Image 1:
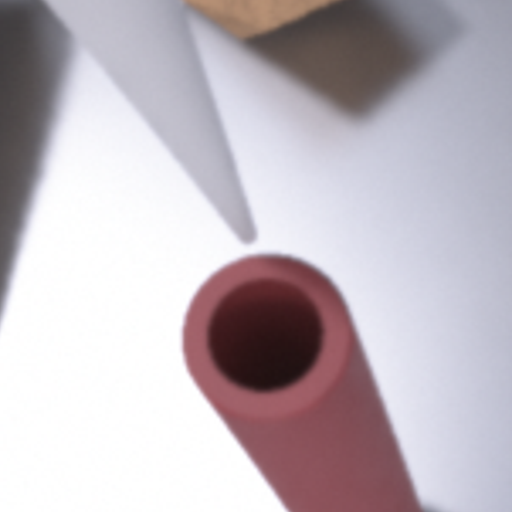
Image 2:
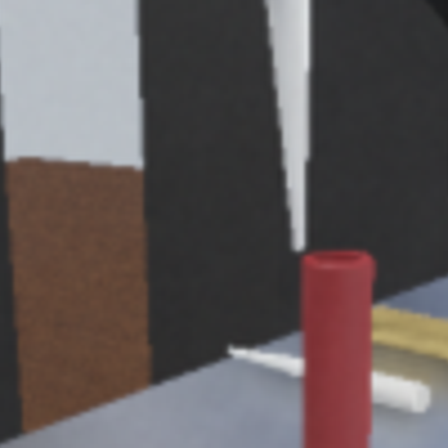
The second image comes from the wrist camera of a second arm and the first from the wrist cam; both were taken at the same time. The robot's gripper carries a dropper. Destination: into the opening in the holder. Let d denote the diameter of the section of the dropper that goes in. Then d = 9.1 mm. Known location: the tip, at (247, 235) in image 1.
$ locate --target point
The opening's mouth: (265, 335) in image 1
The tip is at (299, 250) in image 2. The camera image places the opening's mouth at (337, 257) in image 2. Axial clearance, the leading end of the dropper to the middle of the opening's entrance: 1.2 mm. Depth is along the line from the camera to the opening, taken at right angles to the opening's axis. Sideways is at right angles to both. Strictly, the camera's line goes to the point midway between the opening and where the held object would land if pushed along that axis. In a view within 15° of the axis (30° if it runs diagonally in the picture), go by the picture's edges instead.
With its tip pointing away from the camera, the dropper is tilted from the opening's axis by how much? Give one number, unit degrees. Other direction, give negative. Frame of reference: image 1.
-2
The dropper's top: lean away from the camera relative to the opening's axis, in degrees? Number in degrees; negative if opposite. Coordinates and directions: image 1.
2
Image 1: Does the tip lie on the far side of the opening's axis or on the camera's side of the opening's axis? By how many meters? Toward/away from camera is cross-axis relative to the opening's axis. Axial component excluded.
far side, 0.0080 m
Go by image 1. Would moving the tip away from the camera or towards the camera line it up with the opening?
towards
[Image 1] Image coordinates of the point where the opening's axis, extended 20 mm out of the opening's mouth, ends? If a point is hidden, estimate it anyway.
(222, 258)
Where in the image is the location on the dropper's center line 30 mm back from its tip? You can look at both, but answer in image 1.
(164, 81)
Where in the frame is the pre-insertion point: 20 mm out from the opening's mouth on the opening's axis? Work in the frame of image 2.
(338, 160)
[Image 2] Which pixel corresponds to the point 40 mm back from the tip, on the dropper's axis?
(290, 53)
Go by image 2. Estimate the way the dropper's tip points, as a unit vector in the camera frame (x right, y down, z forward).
[0.07, 0.93, 0.36]
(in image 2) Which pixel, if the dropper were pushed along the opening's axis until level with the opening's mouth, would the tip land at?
(299, 255)
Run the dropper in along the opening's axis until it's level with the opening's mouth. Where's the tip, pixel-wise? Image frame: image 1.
(250, 240)
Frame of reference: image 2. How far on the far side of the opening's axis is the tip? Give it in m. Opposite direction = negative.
0.0026
